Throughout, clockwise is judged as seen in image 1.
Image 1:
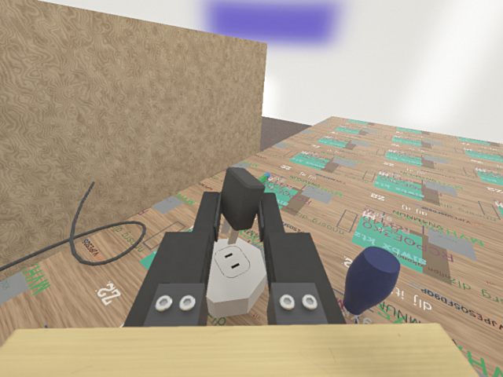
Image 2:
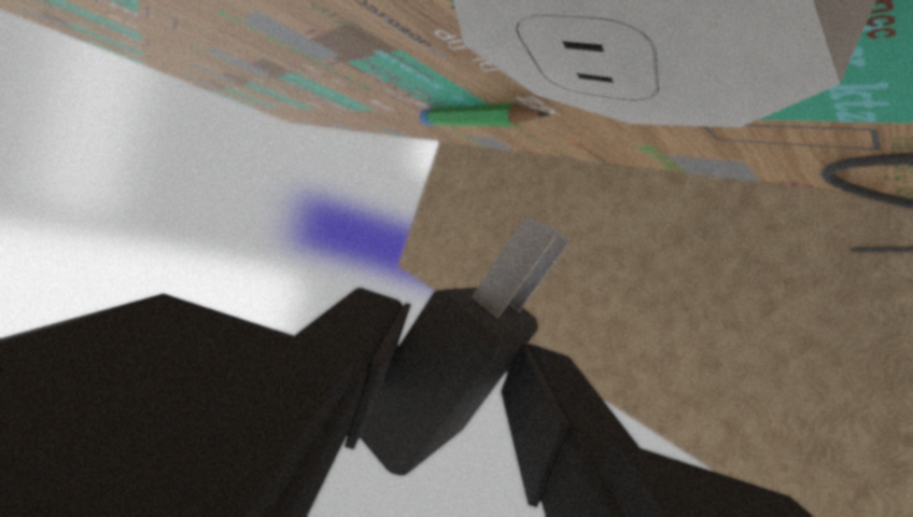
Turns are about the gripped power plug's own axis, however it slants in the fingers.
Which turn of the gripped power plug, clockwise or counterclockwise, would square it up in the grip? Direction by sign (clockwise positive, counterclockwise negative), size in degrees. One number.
28.7
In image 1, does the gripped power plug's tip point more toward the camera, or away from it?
Away
